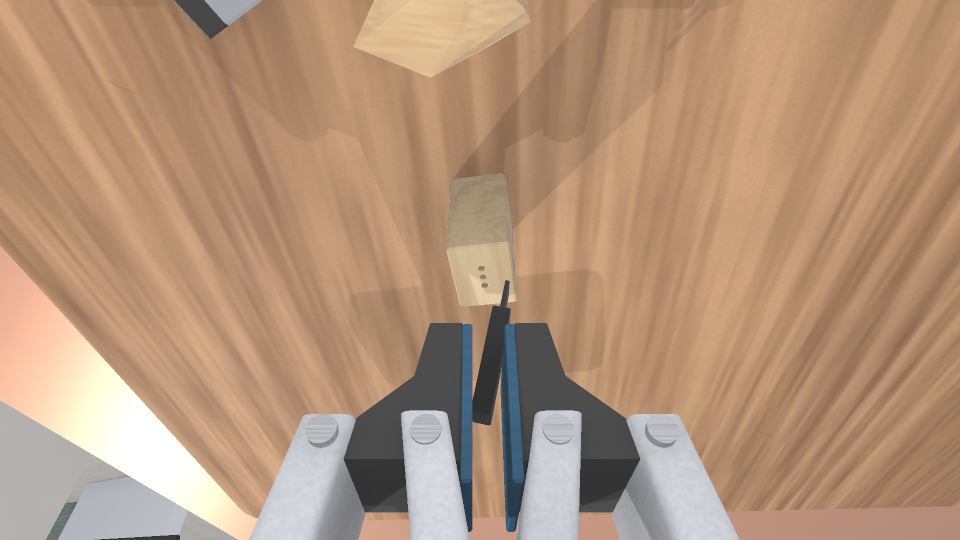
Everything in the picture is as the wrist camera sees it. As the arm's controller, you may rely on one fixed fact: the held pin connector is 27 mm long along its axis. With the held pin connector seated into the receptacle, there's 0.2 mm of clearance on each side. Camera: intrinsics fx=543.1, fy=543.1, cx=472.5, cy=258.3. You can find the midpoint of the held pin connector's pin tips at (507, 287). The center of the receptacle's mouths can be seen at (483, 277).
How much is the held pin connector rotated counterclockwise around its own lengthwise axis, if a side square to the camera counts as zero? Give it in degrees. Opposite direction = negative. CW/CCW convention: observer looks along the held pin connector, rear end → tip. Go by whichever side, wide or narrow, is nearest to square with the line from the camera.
4
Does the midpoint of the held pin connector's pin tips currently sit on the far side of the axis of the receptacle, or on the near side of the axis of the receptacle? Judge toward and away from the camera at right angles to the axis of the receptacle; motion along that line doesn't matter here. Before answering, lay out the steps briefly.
Tip at (507, 287), receptacle at (483, 277)
Gap along the axis ≈ 2.2 mm
Pushed straight in, it lands at (506, 279)
Its miss has a component of 3.0 px to the far side
Scale that way ≈ 3.37 px/mm
Offset = 3.0 / 3.37 = 0.9 mm
So: far side
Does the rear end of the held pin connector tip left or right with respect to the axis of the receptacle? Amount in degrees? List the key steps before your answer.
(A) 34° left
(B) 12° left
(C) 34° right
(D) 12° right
Tip at (507, 287)
20 mm back along its center line: (488, 380)
If it were straight, that would be at (511, 369)
The difference has a component of 23.7 px left
At about 5.5 px/mm, that's 23.7 / 5.5 = 4.3 mm
Its rear end leans asin(4.3 / 20) = 12° that way, so its tip points right
So: B
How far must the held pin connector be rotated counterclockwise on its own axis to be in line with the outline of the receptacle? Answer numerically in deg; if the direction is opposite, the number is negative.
8
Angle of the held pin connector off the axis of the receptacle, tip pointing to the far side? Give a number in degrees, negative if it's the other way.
-15
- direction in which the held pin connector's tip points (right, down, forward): [0.21, -0.84, 0.50]
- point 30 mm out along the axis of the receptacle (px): (485, 406)
